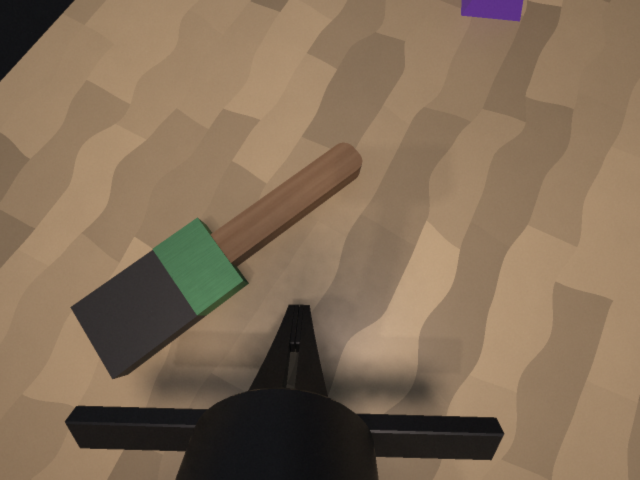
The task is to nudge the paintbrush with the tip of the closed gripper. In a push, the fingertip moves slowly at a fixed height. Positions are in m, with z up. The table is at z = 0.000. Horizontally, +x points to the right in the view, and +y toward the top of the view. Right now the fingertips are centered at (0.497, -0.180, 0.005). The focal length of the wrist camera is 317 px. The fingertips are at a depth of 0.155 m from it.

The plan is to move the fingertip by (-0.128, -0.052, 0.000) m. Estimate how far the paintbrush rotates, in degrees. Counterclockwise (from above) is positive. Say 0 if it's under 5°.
0
